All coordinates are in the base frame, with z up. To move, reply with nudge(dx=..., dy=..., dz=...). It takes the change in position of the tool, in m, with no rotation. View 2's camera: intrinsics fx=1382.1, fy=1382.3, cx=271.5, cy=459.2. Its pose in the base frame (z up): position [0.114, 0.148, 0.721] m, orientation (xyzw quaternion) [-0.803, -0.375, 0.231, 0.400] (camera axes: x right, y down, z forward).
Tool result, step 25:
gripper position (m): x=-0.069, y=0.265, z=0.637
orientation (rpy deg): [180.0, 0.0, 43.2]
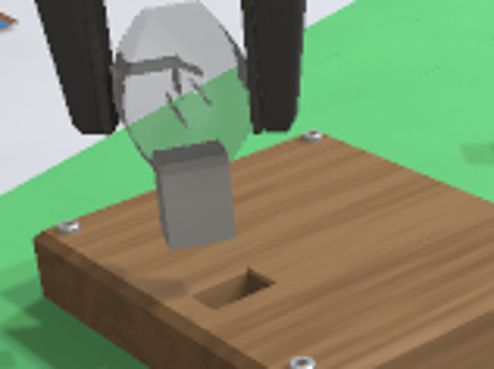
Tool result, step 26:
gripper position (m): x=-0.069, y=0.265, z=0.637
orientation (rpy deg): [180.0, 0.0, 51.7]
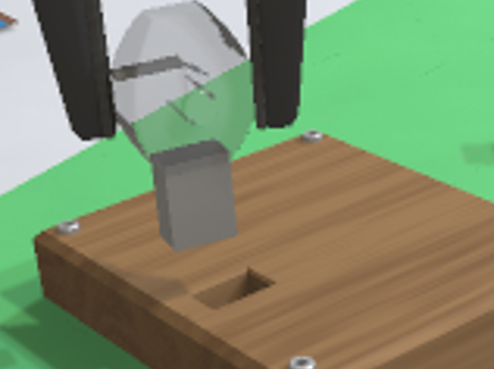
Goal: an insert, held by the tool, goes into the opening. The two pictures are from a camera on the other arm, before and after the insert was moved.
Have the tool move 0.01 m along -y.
nudge(dx=0.000, dy=-0.010, dz=0.000)

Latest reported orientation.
[180.0, 0.0, 51.7]
